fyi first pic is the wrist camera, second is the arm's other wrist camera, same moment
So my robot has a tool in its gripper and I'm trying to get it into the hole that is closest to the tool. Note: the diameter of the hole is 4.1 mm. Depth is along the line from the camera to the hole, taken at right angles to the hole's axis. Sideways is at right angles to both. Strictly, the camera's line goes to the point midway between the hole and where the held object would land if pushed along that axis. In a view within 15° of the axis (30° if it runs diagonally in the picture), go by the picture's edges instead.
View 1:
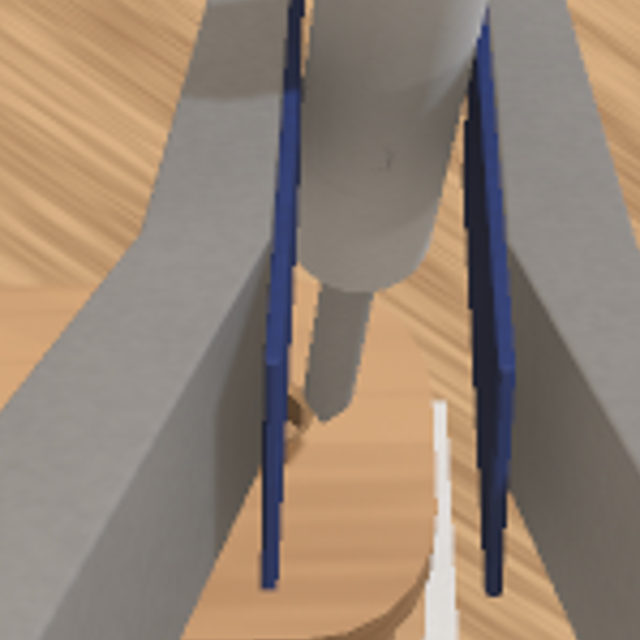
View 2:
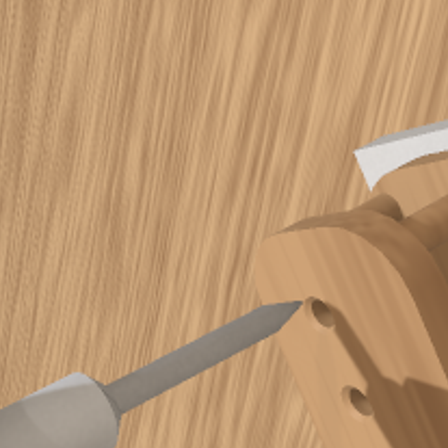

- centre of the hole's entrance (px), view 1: (277,412)
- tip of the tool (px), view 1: (323,420)
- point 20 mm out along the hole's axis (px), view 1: (276,286)
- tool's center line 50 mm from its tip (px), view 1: (380,108)
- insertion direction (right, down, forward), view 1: [-0.04, 0.58, 0.81]
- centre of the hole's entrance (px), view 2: (319,315)
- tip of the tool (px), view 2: (301,302)
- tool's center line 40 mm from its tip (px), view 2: (48,434)
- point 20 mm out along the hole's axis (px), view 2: (202,384)
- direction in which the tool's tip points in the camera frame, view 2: [0.83, -0.32, 0.46]
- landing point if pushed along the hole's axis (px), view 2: (320,291)
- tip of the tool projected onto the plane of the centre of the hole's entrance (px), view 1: (322,439)

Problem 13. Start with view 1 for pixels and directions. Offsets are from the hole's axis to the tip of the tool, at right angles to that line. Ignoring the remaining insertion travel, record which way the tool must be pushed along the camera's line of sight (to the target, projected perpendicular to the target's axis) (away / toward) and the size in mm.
Away, 2 mm

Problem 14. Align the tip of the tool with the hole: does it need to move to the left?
yes

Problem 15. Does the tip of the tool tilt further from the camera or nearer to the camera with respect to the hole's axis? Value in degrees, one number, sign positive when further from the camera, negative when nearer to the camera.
4

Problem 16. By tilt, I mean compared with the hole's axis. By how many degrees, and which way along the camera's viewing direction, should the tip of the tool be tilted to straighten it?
4° toward the camera

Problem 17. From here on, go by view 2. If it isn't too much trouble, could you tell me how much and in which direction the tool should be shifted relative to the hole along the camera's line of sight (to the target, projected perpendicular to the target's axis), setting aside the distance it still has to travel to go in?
3 mm away from the camera
